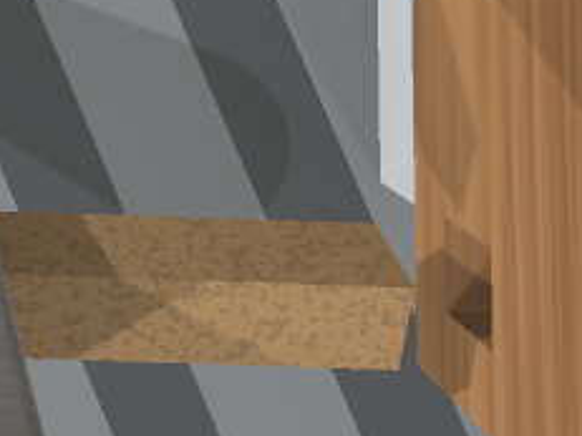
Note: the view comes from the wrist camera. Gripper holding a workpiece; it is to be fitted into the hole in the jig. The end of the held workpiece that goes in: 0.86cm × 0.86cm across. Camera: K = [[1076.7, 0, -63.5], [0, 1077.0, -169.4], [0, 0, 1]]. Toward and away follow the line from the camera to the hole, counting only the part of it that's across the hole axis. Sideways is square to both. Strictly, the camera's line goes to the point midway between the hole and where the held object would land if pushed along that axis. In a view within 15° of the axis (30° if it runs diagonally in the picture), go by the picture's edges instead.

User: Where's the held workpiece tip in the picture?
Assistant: (386, 294)

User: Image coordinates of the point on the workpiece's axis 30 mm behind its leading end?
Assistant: (53, 283)

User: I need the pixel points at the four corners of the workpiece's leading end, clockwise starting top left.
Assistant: (375, 223), (414, 287), (398, 370), (361, 300)

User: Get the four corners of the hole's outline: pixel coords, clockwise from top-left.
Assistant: (444, 217), (491, 248), (493, 351), (446, 312)

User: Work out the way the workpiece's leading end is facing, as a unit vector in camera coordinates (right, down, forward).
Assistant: [1.00, 0.04, 0.01]

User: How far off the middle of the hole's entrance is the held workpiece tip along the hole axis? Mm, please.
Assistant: 9.0 mm

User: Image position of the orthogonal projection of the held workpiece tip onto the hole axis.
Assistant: (370, 280)

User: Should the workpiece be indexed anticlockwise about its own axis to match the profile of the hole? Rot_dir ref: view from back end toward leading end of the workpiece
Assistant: Yes

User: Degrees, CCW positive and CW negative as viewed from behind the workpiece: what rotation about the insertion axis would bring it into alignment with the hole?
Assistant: 20°

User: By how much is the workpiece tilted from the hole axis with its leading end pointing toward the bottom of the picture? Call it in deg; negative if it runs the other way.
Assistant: 1

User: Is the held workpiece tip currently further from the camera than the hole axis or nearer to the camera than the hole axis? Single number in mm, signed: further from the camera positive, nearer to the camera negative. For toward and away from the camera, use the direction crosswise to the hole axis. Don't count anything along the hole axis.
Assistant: -3.5

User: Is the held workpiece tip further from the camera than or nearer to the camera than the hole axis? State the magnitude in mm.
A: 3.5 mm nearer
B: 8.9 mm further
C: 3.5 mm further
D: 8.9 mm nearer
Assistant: A

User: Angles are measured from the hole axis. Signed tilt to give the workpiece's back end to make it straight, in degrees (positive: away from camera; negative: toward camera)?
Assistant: +2°

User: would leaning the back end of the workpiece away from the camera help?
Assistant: yes

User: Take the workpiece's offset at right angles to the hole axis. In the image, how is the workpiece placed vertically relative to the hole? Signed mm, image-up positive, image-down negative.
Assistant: -1.2 mm

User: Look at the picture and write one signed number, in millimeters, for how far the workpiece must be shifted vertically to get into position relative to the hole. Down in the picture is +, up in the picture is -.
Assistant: -1.2 mm

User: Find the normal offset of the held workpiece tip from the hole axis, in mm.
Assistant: 3.7 mm
